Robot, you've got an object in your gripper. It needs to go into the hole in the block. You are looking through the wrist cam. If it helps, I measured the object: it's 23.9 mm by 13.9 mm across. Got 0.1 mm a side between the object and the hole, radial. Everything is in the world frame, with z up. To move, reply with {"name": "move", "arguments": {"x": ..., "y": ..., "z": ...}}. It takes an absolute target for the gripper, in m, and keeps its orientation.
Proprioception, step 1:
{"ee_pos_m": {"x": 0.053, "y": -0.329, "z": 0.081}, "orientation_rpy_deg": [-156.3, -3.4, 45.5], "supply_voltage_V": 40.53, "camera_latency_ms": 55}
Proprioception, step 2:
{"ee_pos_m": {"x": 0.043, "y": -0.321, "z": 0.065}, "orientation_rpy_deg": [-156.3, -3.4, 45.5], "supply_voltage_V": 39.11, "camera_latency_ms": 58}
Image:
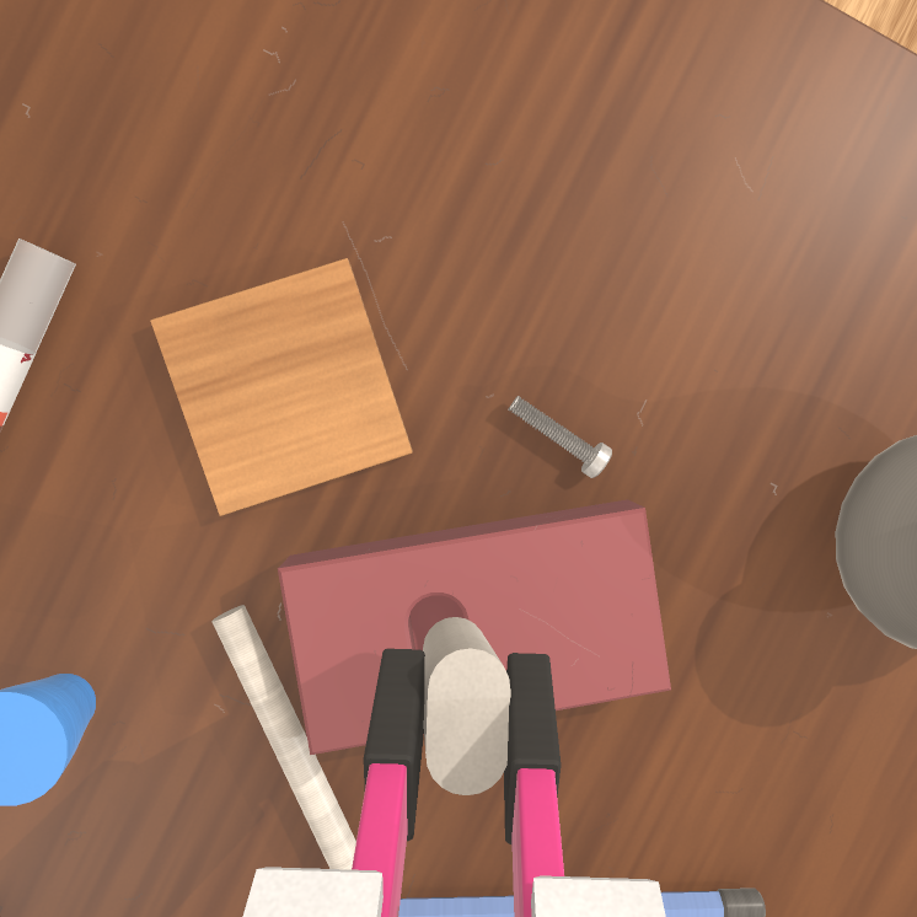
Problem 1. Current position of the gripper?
{"x": 0.043, "y": -0.321, "z": 0.065}
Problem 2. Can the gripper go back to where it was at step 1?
{"name": "move", "arguments": {"x": 0.053, "y": -0.329, "z": 0.081}}
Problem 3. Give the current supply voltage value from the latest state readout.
39.11 V
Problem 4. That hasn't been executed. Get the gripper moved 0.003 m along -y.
{"name": "move", "arguments": {"x": 0.043, "y": -0.324, "z": 0.065}}
